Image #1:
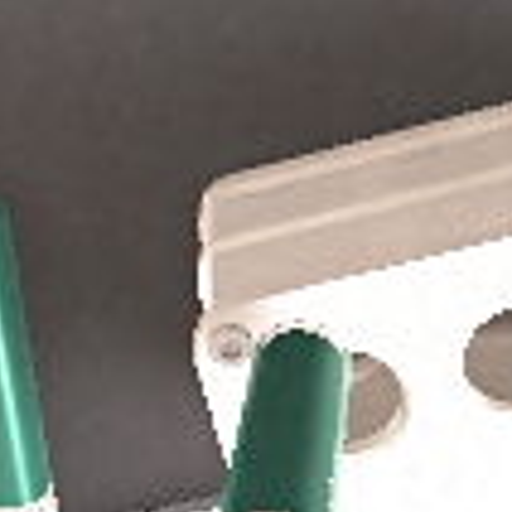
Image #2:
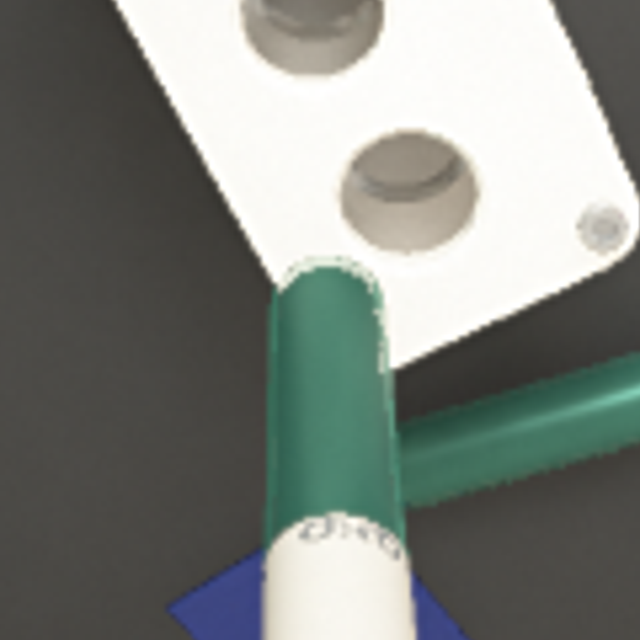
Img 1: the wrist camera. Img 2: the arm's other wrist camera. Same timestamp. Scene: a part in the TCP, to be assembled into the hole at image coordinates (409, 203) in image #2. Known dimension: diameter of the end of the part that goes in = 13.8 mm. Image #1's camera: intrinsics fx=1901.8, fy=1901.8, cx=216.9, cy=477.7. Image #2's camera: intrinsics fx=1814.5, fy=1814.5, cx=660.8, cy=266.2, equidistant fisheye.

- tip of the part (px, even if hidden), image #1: (301,362)
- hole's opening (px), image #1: (345,406)
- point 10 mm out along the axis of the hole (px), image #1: (349,439)
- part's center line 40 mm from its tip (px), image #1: (279,507)
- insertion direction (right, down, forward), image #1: [0.00, -0.50, 0.87]
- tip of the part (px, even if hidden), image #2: (327,302)
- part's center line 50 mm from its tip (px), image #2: (335,555)
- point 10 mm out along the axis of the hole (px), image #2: (412,233)
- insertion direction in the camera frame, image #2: [-0.16, -0.38, 0.91]
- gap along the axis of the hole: 9.1 mm
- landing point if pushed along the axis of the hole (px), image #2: (328,273)
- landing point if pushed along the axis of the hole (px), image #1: (299,333)

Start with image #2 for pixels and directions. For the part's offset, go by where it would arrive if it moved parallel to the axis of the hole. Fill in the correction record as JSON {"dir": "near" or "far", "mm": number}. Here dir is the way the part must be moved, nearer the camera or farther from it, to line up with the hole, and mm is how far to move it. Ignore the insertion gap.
{"dir": "near", "mm": 8.9}

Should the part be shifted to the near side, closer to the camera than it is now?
Yes

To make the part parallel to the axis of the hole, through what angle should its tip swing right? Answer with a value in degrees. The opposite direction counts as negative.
0.8

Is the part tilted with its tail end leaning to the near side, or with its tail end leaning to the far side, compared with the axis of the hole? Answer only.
far side
